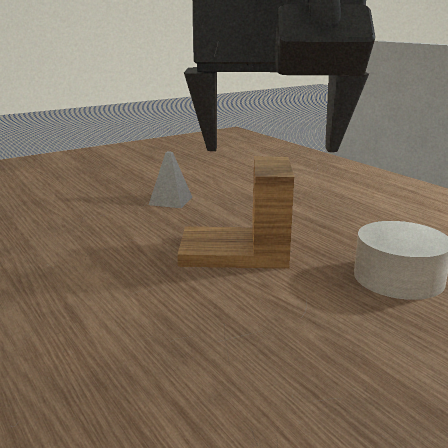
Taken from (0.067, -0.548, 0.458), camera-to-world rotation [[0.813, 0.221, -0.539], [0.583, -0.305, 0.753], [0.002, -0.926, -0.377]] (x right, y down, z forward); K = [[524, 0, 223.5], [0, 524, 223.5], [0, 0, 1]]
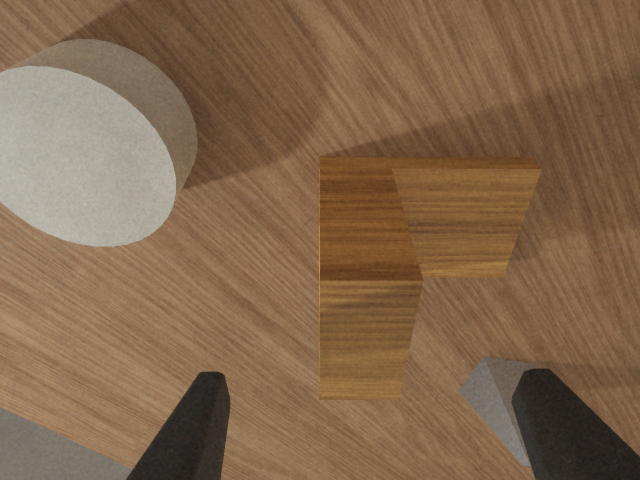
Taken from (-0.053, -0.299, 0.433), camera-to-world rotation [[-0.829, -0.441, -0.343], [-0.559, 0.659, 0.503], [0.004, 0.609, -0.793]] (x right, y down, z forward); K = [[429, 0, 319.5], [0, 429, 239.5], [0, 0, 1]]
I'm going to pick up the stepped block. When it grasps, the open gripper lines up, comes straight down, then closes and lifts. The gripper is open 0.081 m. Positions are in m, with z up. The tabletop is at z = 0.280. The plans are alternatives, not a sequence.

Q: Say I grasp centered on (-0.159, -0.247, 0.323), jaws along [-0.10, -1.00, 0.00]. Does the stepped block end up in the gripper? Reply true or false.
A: false

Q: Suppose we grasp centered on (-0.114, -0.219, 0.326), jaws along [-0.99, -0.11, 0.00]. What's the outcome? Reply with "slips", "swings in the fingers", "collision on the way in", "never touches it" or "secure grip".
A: secure grip

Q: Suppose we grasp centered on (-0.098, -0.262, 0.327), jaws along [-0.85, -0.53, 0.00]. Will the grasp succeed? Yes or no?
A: No

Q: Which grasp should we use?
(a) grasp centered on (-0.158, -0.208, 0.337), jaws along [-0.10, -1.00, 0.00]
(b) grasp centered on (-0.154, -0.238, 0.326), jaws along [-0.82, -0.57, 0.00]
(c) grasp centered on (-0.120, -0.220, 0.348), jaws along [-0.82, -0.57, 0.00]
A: (c)

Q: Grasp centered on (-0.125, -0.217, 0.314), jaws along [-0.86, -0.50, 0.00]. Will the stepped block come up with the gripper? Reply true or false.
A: true

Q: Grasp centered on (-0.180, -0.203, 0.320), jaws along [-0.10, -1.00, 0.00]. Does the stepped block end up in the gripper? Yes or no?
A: No

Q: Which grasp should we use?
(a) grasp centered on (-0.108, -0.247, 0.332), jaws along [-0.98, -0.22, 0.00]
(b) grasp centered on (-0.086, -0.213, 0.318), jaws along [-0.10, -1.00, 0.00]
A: (a)

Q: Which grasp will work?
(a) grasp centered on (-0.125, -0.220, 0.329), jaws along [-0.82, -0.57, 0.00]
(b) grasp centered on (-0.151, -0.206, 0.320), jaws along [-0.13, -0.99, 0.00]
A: (a)

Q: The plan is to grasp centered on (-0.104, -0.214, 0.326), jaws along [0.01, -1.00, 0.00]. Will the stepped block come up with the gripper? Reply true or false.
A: false

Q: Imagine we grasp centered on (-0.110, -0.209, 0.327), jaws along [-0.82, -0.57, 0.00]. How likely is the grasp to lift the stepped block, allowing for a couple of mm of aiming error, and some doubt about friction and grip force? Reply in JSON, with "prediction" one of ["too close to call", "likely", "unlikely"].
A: {"prediction": "likely"}
